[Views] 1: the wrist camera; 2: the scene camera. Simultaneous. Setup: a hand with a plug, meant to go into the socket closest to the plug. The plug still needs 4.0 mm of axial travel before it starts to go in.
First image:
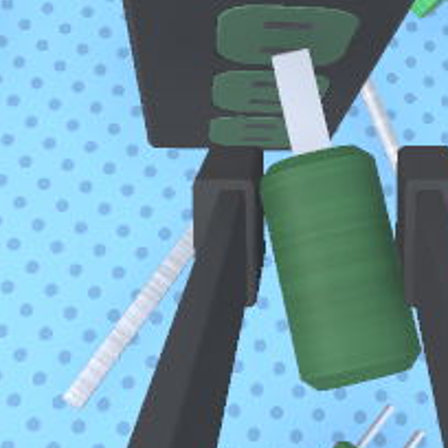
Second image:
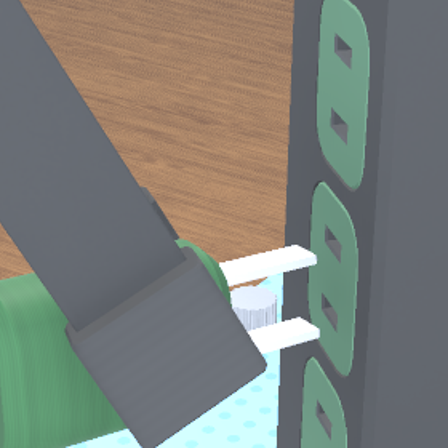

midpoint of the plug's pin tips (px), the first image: [290, 63]
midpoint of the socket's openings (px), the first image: [285, 38]
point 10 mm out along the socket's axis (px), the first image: [284, 94]
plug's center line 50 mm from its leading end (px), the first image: [357, 352]
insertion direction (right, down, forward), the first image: [-0.01, -0.96, 0.27]
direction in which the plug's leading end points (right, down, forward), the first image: [-0.23, -0.95, 0.22]
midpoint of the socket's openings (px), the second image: [331, 278]
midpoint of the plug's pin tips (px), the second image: [309, 290]
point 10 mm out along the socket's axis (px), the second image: [272, 285]
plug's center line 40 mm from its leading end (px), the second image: [77, 352]
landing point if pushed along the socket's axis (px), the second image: [333, 287]
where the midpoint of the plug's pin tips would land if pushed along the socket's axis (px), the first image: [291, 41]
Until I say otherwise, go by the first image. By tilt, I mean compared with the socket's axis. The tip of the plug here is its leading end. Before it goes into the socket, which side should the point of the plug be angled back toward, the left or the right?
It should be angled back toward the right.
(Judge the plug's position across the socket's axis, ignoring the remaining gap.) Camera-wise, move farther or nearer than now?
Nearer
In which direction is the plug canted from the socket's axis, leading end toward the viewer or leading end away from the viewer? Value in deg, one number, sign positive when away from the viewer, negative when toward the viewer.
-2
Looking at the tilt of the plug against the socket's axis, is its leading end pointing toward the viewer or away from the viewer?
toward
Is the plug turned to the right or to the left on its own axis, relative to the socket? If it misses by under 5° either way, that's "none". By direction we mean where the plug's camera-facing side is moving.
left
